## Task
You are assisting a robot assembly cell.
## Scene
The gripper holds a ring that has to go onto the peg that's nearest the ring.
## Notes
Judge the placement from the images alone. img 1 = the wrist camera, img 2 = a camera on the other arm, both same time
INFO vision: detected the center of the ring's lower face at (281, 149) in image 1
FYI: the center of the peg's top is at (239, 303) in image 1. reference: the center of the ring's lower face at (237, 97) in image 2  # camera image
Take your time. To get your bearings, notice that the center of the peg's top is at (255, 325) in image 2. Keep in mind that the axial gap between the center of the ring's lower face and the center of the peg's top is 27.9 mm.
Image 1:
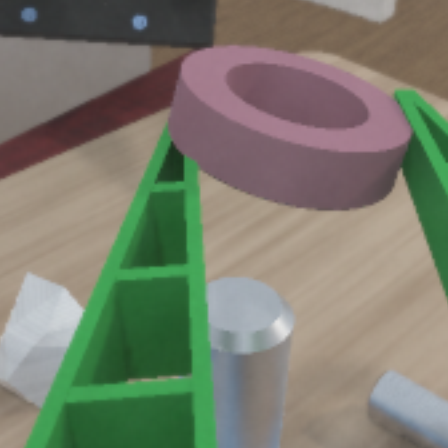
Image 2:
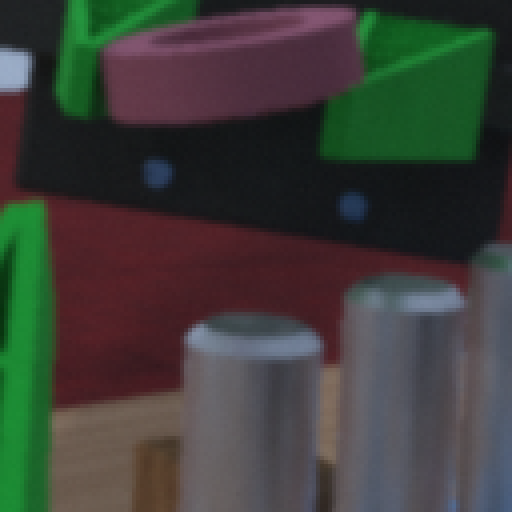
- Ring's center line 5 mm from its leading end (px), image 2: (231, 57)
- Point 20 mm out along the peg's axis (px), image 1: (248, 189)
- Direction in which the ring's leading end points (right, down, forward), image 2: [0.14, 0.97, 0.18]
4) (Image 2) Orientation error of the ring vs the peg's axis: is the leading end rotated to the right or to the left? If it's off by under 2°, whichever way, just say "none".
Right
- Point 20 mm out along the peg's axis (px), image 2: (262, 165)
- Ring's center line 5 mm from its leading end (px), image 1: (290, 116)
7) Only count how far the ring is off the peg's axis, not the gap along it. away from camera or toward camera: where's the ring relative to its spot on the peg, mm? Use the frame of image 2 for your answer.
away from camera, 2.6 mm
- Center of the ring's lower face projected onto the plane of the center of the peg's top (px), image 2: (227, 319)
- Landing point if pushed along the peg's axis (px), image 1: (264, 313)
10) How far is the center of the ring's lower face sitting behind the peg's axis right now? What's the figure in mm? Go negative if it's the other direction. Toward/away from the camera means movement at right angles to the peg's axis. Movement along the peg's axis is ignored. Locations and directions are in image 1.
-1.7
